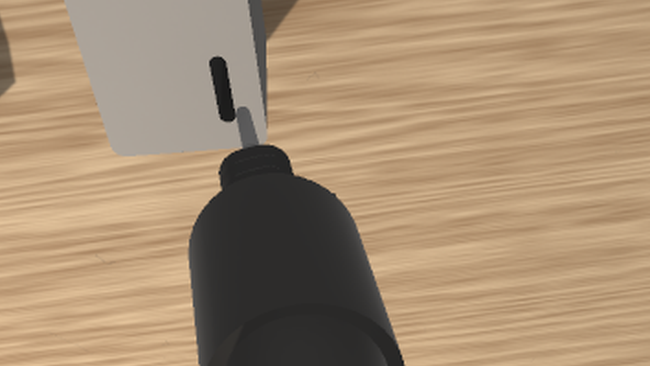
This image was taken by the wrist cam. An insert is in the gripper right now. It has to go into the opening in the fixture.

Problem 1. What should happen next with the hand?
Swing the insert's back end 6 degrees left and 7 degrees away from the camera, pivoting on its tip. Turn it 6 degrees clockwise, as seen from its back end. Move the insert 5 mm left and 3 mm away from the camera. Then slide it straight in.
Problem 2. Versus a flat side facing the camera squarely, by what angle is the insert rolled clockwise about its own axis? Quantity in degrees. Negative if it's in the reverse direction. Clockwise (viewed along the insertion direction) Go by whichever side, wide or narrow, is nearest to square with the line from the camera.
-3
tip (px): (250, 140)
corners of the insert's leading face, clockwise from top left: (234, 109), (248, 105), (266, 169), (253, 172)
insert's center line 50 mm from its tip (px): (297, 349)
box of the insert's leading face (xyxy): [234, 105, 266, 172]
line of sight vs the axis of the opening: 34 degrees
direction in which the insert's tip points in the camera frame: [-0.22, -0.64, 0.73]
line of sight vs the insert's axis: 31 degrees
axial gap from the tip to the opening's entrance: 18 mm
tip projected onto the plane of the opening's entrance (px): (251, 78)
